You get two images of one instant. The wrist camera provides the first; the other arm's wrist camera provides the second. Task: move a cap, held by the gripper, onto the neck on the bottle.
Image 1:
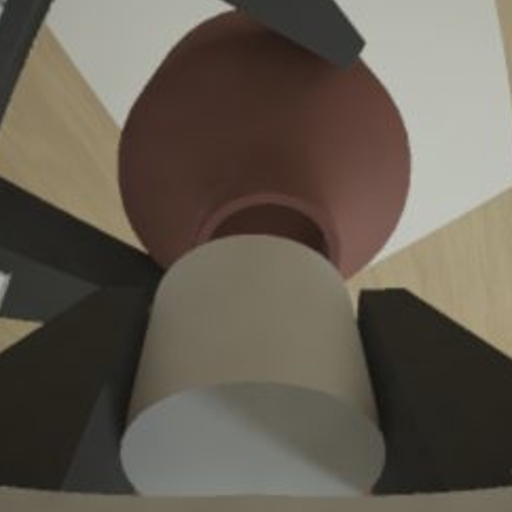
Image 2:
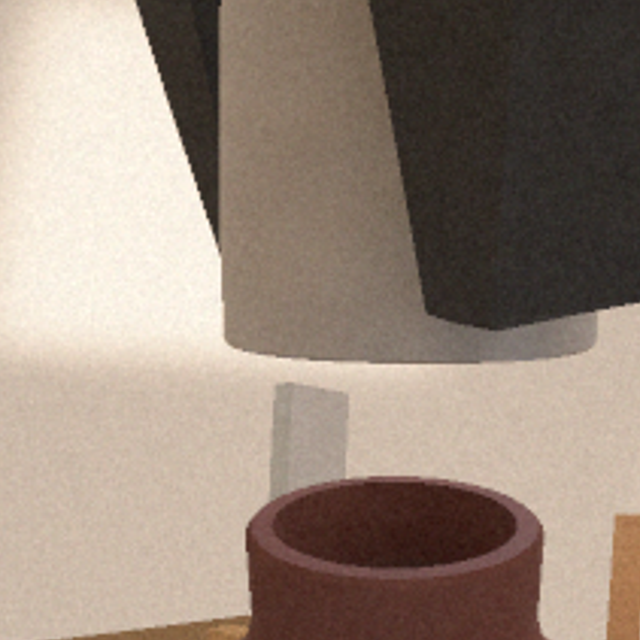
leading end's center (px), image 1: (253, 318)
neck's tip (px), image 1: (267, 258)
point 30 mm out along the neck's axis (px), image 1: (271, 375)
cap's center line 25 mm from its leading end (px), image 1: (253, 445)
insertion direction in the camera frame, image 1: [-0.02, -0.42, 0.91]
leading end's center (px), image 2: (410, 335)
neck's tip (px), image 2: (394, 518)
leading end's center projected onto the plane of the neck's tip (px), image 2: (408, 527)
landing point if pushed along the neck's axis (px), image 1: (253, 258)
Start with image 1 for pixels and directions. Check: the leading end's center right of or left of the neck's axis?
left
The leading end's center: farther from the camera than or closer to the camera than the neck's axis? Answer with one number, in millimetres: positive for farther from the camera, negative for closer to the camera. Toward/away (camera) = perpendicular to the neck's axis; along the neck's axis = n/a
-0.1
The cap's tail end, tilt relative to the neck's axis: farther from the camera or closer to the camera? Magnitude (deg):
0°
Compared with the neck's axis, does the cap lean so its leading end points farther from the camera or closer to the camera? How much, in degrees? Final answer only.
0°
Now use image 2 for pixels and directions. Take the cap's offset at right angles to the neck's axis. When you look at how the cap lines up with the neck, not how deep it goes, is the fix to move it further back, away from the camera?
Yes
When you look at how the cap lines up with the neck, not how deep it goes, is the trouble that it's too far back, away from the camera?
No
